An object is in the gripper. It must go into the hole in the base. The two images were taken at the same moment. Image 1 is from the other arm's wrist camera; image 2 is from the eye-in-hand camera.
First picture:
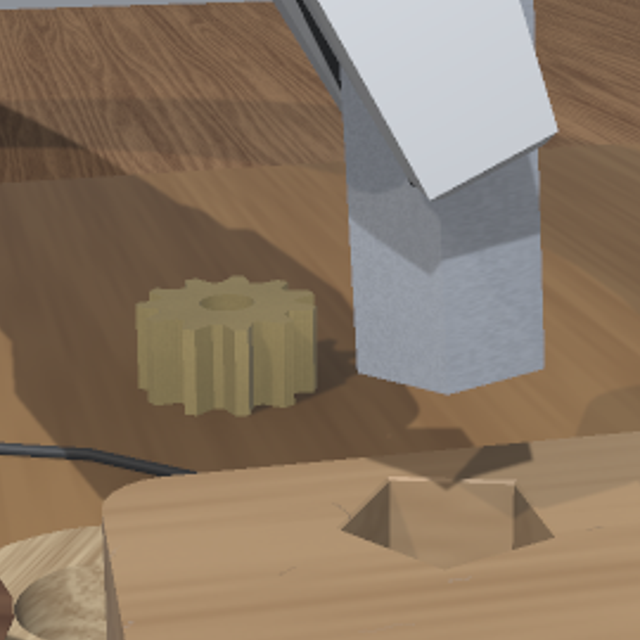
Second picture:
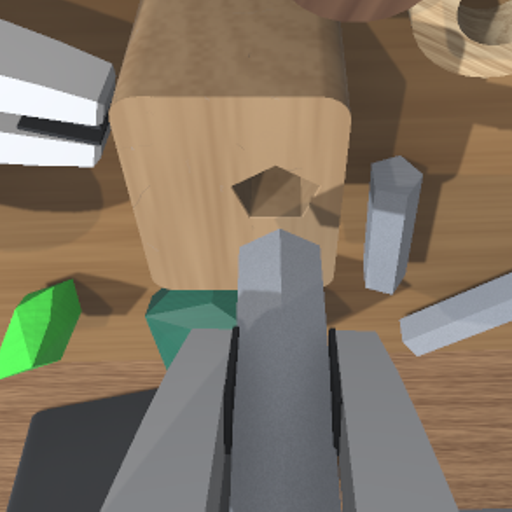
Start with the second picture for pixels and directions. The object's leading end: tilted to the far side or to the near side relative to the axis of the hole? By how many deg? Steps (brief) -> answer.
Leading end at (279, 254)
30 mm back along its center line: (282, 392)
If it were straight, that would be at (279, 396)
The difference has a component of 3.2 px to the near side
At about 2.14 px/mm, that's 3.2 / 2.14 = 1.5 mm
Its rear end leans asin(1.5 / 30) = 3° that way, so its leading end points to the far side
Answer: 3° to the far side
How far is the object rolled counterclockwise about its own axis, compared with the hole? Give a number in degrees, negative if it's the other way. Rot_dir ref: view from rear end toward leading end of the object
0
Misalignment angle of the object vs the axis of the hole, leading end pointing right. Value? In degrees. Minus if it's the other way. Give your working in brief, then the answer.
Leading end at (279, 254)
30 mm back along its center line: (282, 392)
If it were straight, that would be at (279, 396)
The difference has a component of 3.5 px right
At about 5.44 px/mm, that's 3.5 / 5.44 = 0.6 mm
Its rear end leans asin(0.6 / 30) = 1° that way, so its leading end points left
Answer: -1
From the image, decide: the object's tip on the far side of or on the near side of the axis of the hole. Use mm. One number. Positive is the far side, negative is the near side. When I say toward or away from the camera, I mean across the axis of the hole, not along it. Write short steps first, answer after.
The second picture: leading end at (279, 254), hole at (275, 195)
The first picture: leading end at (451, 360), hole at (448, 516)
Let g be the gap along the axis, d the offset away from the second picture's camera, and s the offset to the right in the second picture
s ≈ 0.9 mm
In the second picture it looks 12.7 mm out along the axis: 0.8 g + 0.6 d = 12.7
In the first picture it looks 0.1 mm across the axis (right is positive): 0.96 d - 0.27 s = 0.1
Solving: g = 15.6 mm, d = 0.4 mm
Answer: 0.4
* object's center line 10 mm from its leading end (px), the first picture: (447, 259)
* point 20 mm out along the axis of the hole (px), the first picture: (451, 319)
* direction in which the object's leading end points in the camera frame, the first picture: [0.05, 0.97, 0.23]
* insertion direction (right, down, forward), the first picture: [0.00, 0.97, 0.24]
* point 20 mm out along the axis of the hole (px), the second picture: (275, 271)
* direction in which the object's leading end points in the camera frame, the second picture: [-0.04, -0.65, 0.76]
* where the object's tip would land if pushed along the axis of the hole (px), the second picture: (279, 196)
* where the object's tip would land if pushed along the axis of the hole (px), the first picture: (449, 512)
